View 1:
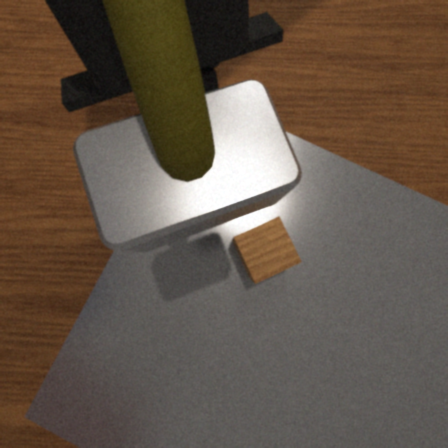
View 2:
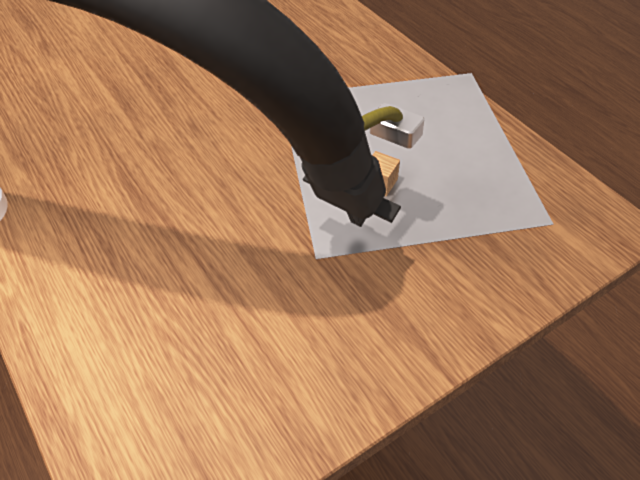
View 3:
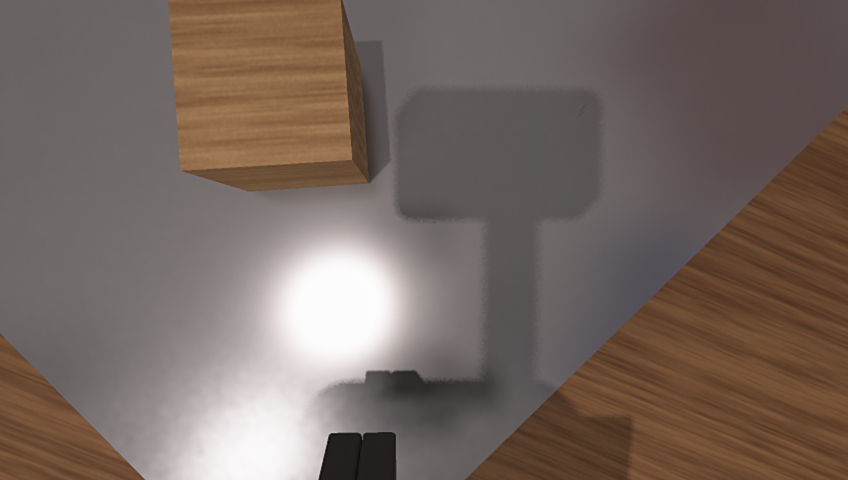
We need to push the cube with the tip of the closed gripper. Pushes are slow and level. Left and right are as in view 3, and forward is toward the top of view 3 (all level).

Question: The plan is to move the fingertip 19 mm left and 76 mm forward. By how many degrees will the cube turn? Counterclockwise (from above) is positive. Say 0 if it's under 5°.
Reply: 0
